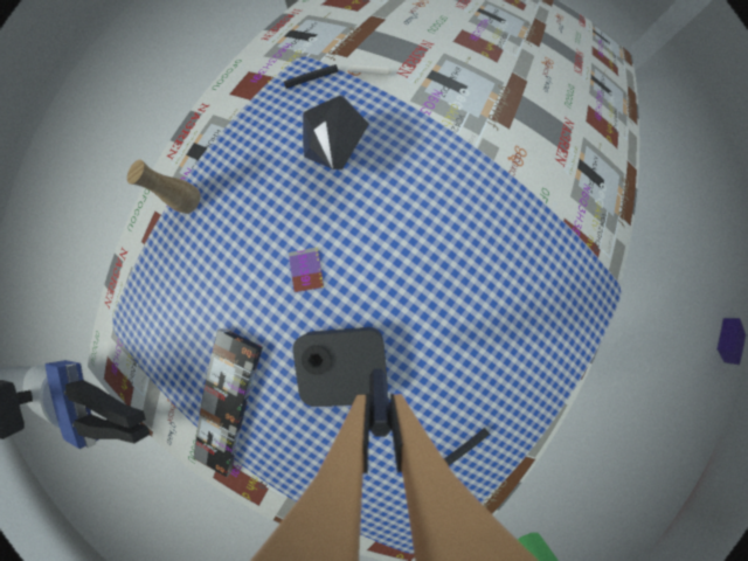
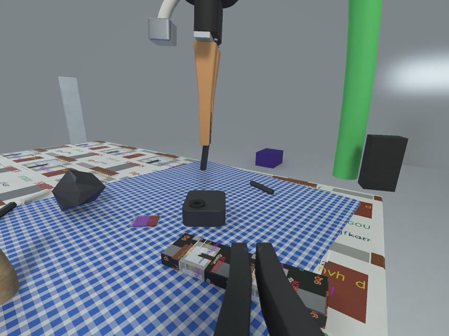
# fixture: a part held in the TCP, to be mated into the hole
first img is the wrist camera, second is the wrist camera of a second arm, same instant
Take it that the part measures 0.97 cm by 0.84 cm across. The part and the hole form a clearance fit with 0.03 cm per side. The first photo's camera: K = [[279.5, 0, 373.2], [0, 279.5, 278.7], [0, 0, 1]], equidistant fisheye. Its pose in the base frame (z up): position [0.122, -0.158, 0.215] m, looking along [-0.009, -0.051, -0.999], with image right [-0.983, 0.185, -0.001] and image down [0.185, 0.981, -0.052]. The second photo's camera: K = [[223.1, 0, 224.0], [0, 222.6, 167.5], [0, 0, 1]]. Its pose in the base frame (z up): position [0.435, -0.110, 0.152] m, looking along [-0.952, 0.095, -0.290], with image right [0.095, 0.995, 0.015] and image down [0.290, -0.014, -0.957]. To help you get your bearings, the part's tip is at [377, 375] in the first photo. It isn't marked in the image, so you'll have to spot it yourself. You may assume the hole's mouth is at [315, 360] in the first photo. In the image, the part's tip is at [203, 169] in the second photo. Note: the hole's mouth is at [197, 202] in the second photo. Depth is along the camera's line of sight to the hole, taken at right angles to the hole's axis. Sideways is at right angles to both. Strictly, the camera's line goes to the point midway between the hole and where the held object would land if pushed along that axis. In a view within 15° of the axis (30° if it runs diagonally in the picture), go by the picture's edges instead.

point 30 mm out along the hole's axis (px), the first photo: [305, 372]
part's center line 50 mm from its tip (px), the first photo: [380, 422]
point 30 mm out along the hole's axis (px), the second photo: [196, 180]
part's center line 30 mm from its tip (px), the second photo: [205, 149]
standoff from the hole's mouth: 31.4 mm
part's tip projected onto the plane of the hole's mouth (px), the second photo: [203, 189]
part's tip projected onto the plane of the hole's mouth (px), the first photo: [377, 362]
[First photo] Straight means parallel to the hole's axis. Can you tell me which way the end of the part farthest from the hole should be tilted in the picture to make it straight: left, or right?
Left
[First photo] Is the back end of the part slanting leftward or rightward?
It slants rightward.
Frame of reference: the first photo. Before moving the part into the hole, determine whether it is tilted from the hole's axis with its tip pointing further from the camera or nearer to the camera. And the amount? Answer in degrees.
nearer, 7 degrees
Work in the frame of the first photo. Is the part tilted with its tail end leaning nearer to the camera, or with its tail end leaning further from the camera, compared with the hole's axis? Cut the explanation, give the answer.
further
